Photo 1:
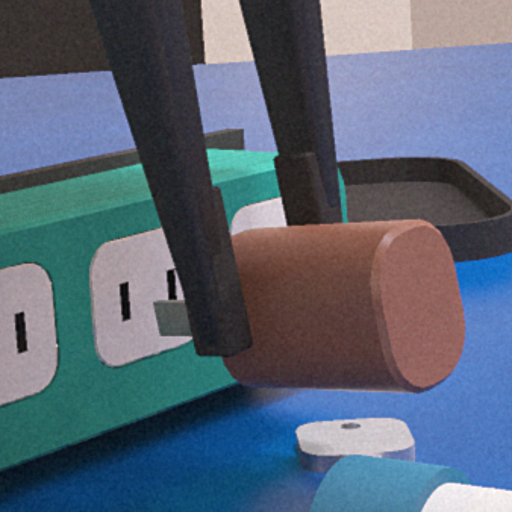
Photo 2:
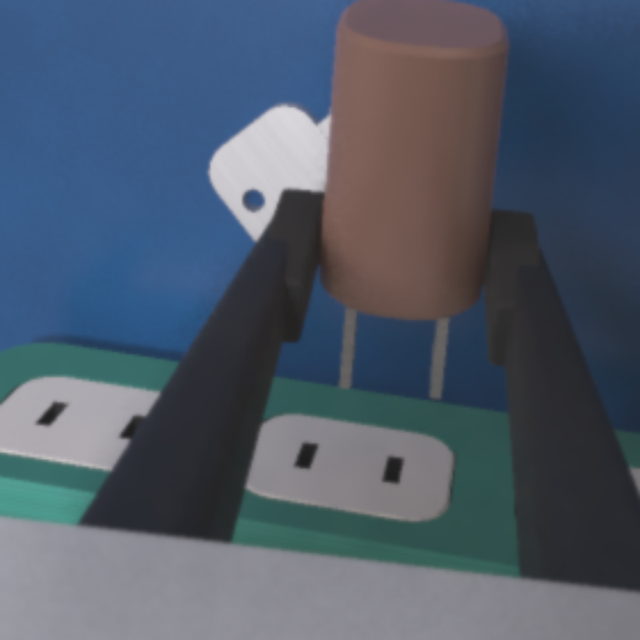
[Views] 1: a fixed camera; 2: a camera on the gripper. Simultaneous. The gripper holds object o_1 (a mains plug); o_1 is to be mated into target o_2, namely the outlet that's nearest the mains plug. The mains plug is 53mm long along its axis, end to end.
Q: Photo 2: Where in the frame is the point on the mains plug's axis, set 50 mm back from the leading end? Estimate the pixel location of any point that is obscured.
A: (421, 45)

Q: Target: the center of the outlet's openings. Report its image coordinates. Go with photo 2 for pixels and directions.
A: (349, 462)

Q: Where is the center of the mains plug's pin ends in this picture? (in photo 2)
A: (390, 382)

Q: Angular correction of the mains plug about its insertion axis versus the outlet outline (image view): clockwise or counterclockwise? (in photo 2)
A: clockwise

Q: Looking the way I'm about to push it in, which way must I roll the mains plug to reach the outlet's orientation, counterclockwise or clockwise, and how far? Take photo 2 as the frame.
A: Clockwise, 5°.

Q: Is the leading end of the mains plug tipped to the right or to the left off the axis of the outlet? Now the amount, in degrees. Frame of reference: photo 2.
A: 0°

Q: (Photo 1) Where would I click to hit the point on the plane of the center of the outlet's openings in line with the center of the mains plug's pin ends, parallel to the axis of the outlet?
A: (131, 300)

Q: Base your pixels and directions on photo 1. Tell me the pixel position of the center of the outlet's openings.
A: (148, 294)

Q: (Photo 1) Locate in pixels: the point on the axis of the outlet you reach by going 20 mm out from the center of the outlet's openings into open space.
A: (228, 305)

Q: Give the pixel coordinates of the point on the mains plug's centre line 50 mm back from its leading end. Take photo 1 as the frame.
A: (406, 305)

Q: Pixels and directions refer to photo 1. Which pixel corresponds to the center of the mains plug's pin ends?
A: (181, 307)

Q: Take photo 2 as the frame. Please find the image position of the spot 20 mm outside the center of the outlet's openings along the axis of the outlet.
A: (362, 329)

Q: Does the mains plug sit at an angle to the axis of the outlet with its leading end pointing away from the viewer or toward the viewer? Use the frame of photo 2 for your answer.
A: Away

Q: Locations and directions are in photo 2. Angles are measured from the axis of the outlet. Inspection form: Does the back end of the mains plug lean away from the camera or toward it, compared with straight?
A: The back end leans 6° toward the camera.

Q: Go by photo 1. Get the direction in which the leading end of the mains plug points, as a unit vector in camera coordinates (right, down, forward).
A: [-0.69, 0.08, 0.72]

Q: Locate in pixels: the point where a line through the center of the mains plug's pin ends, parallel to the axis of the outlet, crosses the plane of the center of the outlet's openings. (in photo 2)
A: (382, 467)

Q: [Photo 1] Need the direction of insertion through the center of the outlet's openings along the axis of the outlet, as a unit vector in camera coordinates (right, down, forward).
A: [-0.71, -0.04, 0.71]
